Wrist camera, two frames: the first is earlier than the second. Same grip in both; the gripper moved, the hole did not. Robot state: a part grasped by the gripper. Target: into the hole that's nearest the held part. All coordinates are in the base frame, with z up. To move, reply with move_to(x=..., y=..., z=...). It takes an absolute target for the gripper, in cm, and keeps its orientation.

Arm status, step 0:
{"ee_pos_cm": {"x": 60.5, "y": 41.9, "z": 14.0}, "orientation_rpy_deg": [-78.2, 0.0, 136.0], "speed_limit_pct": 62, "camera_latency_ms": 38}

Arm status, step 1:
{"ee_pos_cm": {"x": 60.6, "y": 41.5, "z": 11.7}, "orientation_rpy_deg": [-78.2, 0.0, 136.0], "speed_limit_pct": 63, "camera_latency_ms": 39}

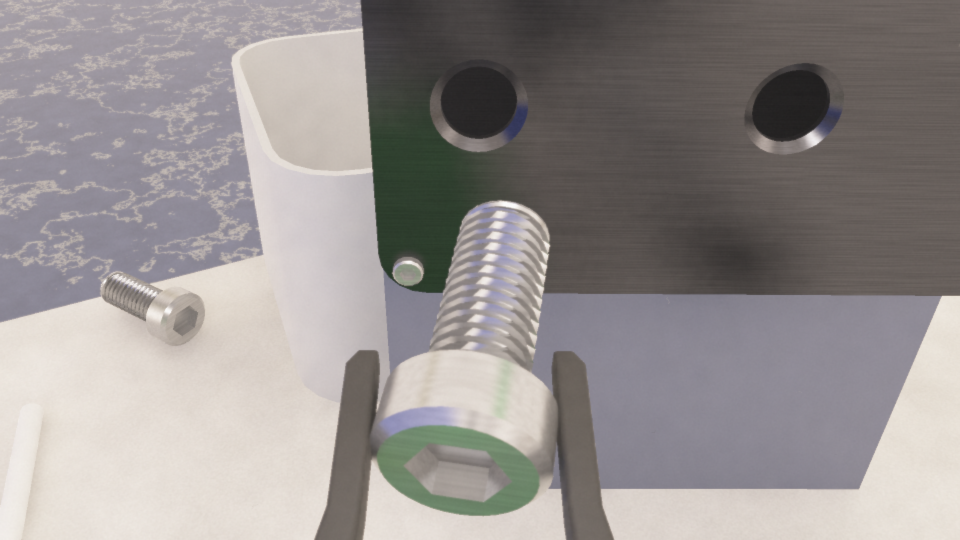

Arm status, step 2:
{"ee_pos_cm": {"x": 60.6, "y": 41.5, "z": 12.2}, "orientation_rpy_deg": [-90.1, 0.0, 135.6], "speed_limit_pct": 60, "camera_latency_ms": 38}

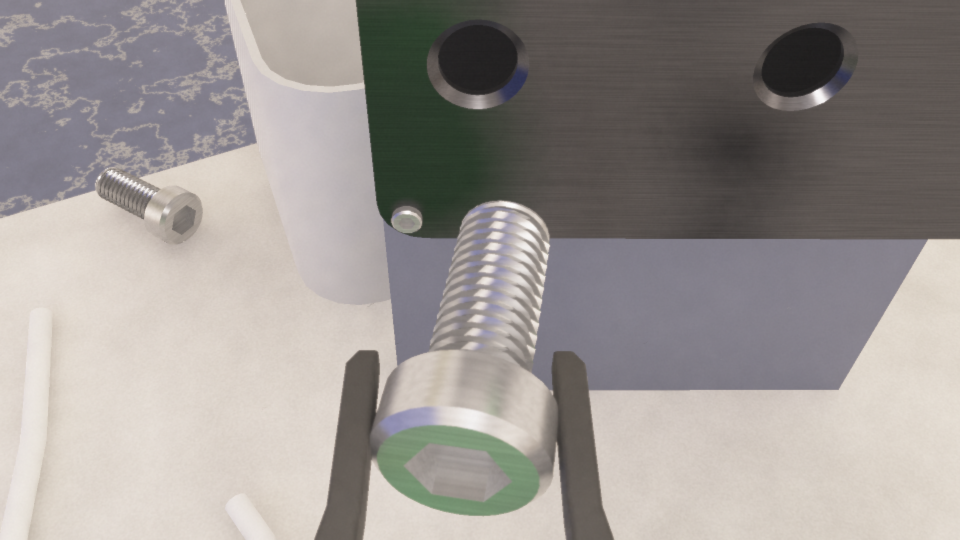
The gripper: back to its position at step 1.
move_to(x=60.6, y=41.5, z=11.7)
